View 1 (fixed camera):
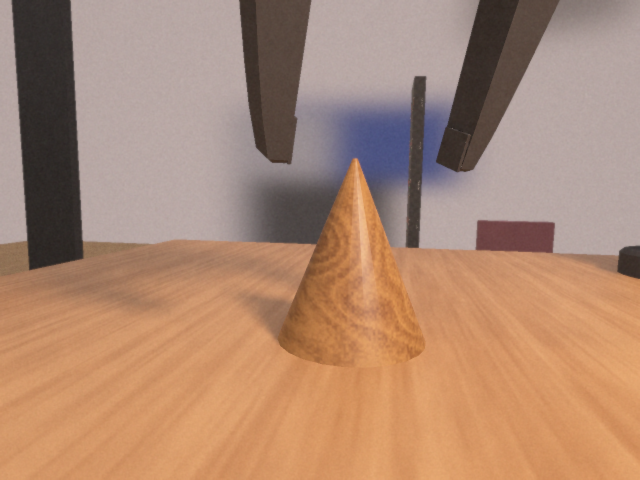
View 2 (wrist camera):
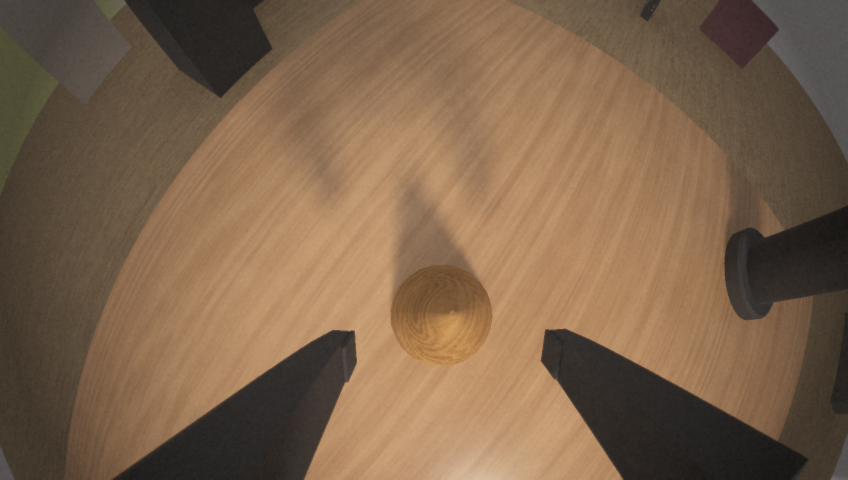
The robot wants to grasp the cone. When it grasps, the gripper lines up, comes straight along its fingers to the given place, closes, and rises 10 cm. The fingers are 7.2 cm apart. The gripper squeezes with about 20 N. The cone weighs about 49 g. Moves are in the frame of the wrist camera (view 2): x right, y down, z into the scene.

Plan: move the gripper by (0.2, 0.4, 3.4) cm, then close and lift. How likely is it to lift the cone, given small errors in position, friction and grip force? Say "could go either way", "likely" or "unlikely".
could go either way
